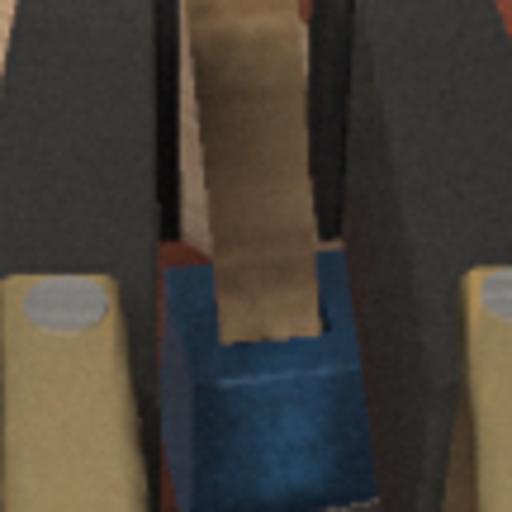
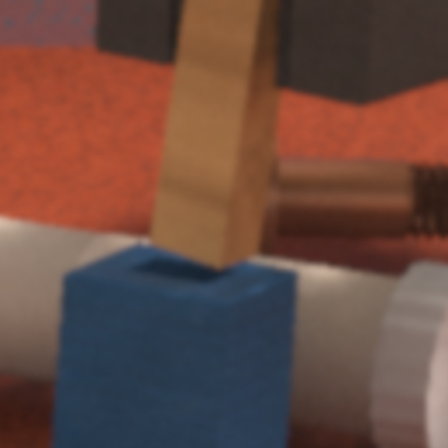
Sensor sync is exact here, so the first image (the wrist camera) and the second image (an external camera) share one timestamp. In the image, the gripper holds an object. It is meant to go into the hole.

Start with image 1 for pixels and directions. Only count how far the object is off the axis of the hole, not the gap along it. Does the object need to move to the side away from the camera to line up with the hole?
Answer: Yes
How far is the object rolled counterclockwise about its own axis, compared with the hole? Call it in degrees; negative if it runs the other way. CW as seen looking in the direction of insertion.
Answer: -9
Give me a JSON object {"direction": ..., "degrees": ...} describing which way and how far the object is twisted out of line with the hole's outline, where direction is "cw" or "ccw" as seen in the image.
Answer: {"direction": "cw", "degrees": 9}
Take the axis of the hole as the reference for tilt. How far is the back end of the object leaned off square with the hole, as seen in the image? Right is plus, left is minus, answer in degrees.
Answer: -6°
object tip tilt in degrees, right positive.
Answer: 6
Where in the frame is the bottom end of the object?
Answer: (268, 314)
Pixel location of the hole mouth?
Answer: (276, 313)
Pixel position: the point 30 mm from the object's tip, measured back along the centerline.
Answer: (245, 43)
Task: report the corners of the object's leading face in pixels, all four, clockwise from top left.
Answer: (218, 294), (314, 286), (319, 335), (221, 343)
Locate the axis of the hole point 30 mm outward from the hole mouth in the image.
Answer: (291, 46)
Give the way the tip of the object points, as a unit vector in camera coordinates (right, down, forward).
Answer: [0.09, 0.81, 0.58]
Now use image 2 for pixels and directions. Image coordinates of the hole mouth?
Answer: (181, 270)
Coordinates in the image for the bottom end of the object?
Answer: (202, 250)
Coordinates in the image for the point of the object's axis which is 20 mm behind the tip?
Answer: (231, 62)
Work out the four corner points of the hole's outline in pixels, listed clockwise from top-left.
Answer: (125, 269), (156, 256), (236, 270), (206, 284)
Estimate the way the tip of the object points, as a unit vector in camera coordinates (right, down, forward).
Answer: [-0.09, 0.92, 0.38]
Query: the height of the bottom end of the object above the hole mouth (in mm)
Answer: 2 mm
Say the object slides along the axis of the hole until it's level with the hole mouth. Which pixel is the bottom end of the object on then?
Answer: (201, 268)
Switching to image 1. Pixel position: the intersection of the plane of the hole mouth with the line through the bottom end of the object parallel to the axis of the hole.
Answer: (267, 329)
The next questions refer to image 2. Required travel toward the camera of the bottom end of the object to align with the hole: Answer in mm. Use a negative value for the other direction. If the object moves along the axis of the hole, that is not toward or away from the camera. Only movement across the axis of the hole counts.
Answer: 1
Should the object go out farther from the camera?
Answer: No
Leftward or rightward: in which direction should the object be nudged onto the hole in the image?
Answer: Leftward
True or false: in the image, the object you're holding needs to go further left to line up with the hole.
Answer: True
